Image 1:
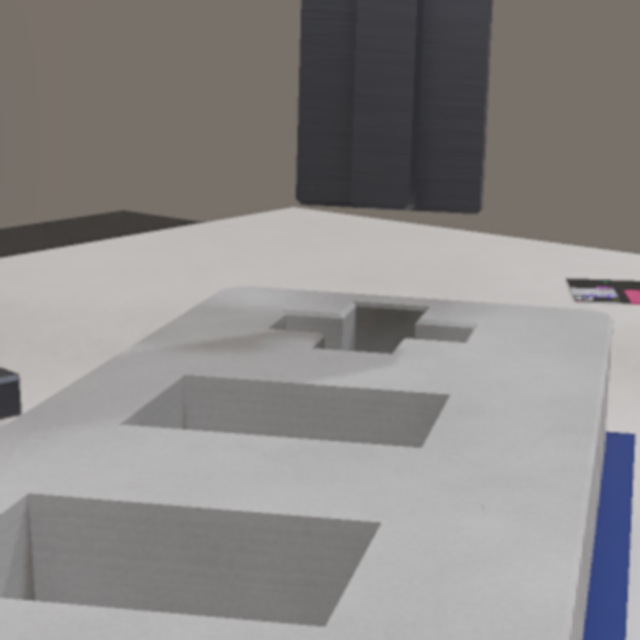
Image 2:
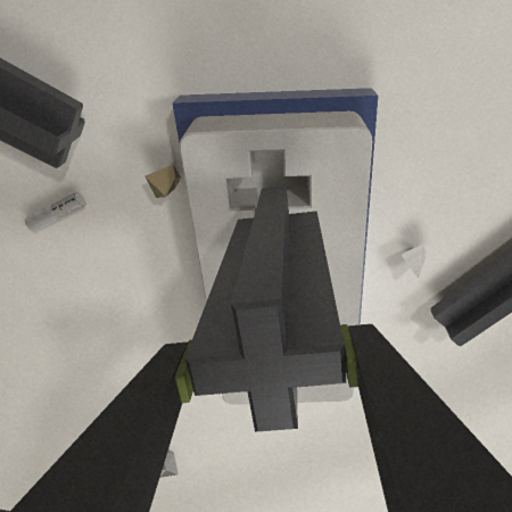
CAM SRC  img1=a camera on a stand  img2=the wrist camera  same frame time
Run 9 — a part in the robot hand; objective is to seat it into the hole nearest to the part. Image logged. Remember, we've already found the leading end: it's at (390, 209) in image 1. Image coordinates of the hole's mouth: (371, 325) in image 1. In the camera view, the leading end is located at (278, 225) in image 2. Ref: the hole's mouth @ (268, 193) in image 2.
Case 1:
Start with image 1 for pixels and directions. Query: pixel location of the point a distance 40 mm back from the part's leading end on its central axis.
(397, 24)

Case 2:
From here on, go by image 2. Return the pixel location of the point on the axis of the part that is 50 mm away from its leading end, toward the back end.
(275, 261)

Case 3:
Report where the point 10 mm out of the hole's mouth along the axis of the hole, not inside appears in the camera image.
(268, 200)

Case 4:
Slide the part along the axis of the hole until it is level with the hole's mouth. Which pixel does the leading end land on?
(279, 203)

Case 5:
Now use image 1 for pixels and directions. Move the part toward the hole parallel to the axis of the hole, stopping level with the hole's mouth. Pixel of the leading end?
(388, 333)

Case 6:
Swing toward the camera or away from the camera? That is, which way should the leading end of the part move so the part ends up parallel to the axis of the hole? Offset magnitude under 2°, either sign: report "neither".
away

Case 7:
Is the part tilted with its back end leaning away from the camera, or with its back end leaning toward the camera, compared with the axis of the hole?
away

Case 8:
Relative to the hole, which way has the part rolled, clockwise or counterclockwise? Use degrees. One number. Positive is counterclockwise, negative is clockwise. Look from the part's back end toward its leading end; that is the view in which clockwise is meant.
4

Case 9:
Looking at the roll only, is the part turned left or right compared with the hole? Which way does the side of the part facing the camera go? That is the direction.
right

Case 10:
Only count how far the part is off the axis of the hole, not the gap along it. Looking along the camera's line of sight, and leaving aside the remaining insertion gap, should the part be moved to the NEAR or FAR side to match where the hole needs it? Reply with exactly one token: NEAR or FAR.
FAR

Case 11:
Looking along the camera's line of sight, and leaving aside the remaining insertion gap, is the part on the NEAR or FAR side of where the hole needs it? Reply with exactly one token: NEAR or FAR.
NEAR

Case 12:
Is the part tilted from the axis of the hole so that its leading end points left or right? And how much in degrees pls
left, 1°

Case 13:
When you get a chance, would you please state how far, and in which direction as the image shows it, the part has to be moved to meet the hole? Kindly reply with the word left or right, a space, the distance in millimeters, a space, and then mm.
left 4.0 mm

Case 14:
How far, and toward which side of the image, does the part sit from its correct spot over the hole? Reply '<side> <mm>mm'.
right 4.0mm
